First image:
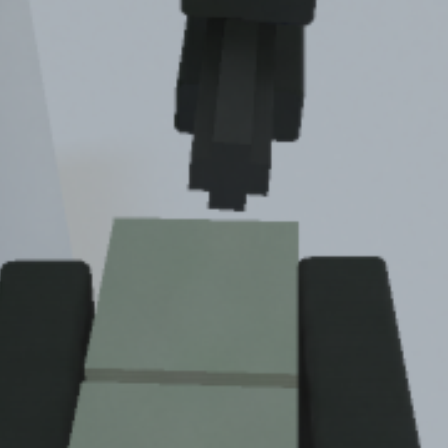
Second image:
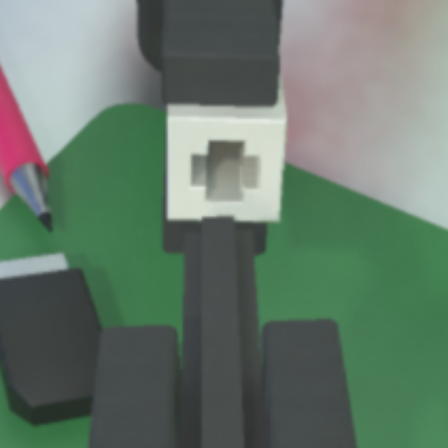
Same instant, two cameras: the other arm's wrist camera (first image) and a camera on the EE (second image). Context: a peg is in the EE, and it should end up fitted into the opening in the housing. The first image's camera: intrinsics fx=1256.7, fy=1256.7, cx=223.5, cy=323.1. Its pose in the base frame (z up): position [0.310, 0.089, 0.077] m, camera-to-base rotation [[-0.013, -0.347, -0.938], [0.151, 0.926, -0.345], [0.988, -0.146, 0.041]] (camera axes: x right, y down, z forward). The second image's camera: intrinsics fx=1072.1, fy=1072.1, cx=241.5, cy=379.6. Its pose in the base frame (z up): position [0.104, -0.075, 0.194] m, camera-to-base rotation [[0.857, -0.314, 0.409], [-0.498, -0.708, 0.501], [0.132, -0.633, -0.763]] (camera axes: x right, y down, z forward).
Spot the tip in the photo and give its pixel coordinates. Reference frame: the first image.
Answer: (229, 177)
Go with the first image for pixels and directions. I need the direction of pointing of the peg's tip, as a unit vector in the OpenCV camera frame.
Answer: [-0.05, 0.65, -0.76]
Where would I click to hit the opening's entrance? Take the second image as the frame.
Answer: (225, 172)
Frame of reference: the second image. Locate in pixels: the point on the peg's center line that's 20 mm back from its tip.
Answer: (221, 328)
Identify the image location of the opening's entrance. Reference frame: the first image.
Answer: (207, 289)
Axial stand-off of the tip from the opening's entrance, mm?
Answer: 24 mm
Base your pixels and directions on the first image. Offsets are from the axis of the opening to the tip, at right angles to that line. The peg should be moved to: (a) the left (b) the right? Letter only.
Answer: a
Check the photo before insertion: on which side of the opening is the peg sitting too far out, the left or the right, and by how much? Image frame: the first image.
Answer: The right, 1 mm
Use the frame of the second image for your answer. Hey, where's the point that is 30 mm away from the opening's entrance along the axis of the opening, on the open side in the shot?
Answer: (228, 277)
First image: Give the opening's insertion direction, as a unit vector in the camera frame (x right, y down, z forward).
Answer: [-0.05, 0.65, -0.76]
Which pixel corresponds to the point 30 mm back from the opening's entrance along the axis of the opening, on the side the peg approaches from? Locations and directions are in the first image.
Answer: (221, 139)
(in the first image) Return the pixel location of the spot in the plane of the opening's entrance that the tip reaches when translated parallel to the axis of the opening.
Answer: (219, 298)
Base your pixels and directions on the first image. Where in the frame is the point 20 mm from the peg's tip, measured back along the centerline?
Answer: (235, 94)
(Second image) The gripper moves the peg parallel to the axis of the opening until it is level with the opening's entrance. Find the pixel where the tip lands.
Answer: (217, 165)
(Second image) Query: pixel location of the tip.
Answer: (219, 245)
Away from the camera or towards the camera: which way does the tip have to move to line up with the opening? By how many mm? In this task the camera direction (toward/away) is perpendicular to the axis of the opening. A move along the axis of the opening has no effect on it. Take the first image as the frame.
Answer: 1 mm towards
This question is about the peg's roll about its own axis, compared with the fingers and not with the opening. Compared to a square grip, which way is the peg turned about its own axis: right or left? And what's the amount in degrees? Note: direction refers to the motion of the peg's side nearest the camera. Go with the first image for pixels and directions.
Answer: 0°
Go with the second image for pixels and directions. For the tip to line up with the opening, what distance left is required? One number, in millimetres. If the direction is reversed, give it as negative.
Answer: -1
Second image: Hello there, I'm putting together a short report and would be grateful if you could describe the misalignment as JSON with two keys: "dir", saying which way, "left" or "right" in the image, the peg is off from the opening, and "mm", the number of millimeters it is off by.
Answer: {"dir": "left", "mm": 1}
